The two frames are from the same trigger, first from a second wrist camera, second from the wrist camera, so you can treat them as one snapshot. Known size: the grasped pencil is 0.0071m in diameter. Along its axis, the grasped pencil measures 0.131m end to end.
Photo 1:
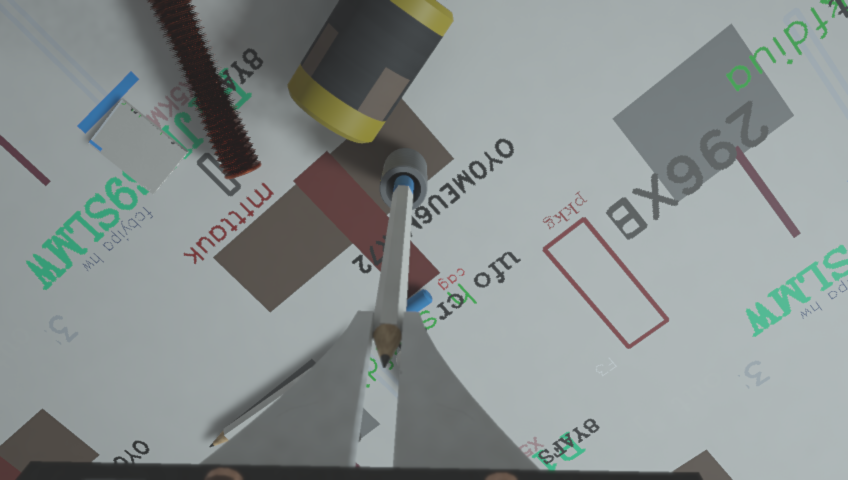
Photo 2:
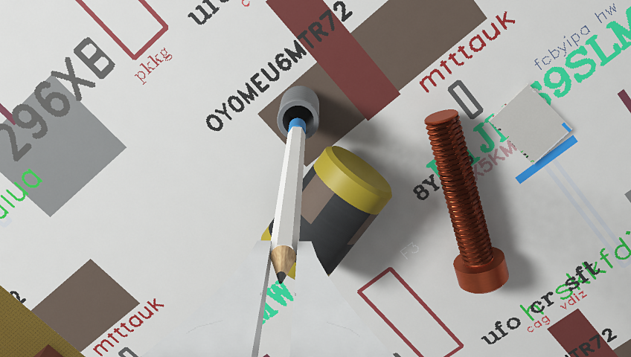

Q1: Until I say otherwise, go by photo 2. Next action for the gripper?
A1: It's lined up and straight, so push it straight in.
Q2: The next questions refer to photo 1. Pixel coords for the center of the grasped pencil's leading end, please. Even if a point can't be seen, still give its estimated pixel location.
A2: [404, 183]
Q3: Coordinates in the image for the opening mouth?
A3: [403, 189]
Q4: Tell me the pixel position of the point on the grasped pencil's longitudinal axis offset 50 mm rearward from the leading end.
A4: [399, 228]
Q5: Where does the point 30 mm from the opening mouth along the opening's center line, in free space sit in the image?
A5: [400, 214]
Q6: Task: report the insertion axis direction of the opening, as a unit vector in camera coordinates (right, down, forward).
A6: [0.00, -0.35, 0.94]
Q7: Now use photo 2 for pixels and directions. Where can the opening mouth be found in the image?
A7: [298, 120]
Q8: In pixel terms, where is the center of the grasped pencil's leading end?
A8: [297, 125]
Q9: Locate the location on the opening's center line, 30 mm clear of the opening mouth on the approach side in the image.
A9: [295, 141]
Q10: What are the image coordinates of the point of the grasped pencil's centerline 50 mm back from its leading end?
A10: [293, 163]
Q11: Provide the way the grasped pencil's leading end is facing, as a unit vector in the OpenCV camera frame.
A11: [0.00, -0.35, 0.94]
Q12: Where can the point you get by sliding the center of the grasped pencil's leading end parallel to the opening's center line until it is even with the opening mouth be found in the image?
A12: [297, 125]
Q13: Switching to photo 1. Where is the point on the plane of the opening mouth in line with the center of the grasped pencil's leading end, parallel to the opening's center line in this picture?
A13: [404, 183]
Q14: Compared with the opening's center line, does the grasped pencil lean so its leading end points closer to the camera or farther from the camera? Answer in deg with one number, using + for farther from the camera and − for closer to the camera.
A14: 0
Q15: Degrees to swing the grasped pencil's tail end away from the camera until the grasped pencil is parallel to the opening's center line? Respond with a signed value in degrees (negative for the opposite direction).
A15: 0
